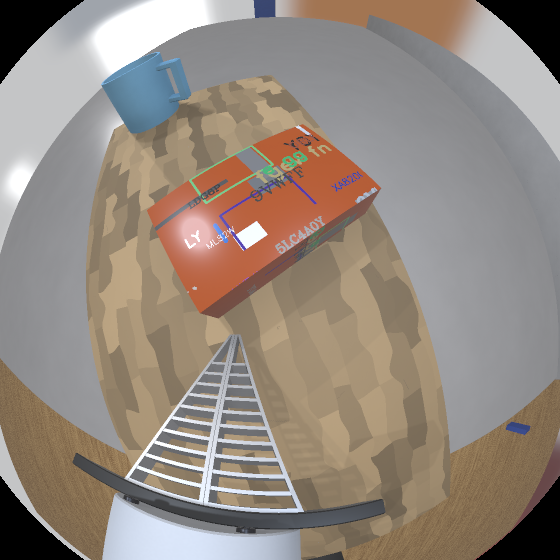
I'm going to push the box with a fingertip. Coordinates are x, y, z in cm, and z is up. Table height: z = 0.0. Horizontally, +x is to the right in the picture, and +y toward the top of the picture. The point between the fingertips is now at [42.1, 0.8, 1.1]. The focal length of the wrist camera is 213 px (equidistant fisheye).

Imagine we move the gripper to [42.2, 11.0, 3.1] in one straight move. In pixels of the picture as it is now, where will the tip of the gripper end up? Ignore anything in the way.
[241, 174]

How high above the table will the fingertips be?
3.1 cm

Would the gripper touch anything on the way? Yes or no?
Yes
